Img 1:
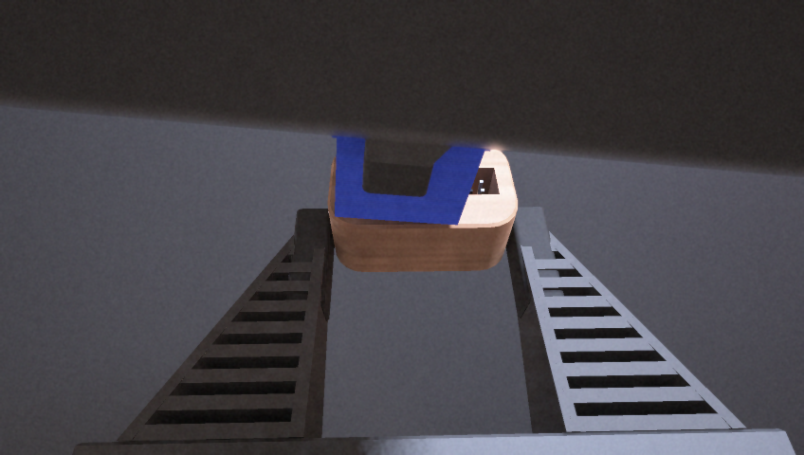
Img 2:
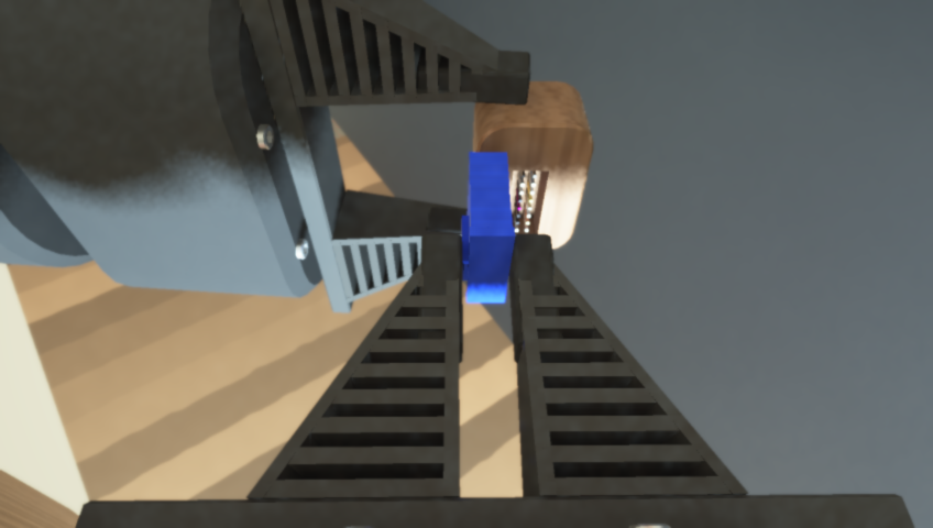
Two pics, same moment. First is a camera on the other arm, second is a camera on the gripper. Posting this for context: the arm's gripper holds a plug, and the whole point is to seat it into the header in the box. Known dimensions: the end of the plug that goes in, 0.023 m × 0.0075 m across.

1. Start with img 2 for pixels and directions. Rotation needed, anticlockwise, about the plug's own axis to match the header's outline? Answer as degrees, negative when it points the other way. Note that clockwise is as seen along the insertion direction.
0
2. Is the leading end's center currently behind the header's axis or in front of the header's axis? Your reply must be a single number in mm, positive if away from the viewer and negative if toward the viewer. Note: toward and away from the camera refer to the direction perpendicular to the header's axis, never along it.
-11.0
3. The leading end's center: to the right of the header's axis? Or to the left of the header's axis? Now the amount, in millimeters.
8.6 mm left
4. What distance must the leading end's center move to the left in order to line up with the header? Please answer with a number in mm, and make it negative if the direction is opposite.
-8.6
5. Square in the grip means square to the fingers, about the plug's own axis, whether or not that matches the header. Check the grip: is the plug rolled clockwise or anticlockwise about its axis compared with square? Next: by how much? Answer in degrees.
0°
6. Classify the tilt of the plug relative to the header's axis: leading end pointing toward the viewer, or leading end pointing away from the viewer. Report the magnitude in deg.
7° toward
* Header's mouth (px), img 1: [441, 181]
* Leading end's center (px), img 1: [396, 206]
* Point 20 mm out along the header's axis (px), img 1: [450, 102]
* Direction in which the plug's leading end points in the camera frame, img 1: [-0.13, 0.61, 0.78]
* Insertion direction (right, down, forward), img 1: [-0.01, 0.62, 0.78]
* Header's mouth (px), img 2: [525, 209]
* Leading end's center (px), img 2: [485, 189]
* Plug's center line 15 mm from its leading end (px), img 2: [487, 246]
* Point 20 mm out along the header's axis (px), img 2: [534, 275]
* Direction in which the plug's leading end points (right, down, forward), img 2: [-0.01, -0.84, 0.54]
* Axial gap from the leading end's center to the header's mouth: 3.6 mm
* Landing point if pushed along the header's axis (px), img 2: [484, 178]
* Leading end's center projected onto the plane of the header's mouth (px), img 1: [396, 218]
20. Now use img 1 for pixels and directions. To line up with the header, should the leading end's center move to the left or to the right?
Right
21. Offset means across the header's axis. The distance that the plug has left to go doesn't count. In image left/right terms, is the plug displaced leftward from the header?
Yes
